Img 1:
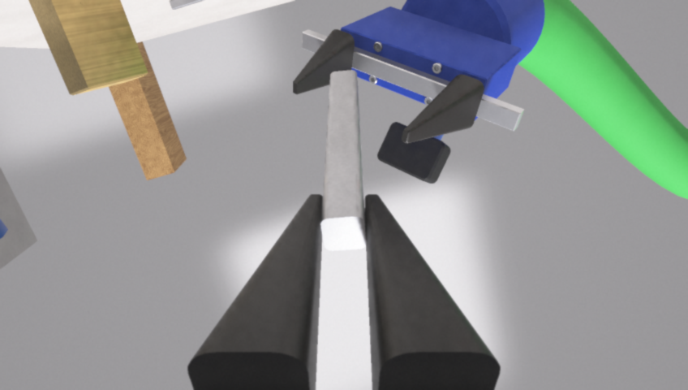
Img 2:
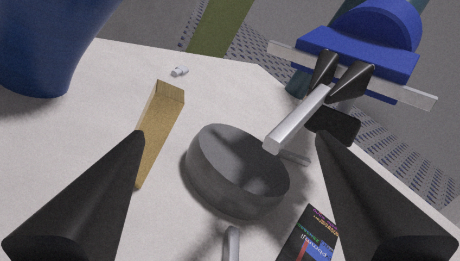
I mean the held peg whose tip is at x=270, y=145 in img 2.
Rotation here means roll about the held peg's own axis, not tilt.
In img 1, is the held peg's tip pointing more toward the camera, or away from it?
Away
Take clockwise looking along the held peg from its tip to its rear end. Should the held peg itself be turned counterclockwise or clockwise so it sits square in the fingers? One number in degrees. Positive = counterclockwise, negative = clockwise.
6
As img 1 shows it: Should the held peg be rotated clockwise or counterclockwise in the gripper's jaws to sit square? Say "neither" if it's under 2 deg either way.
Clockwise
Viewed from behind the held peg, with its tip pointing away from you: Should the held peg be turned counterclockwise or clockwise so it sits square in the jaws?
Clockwise
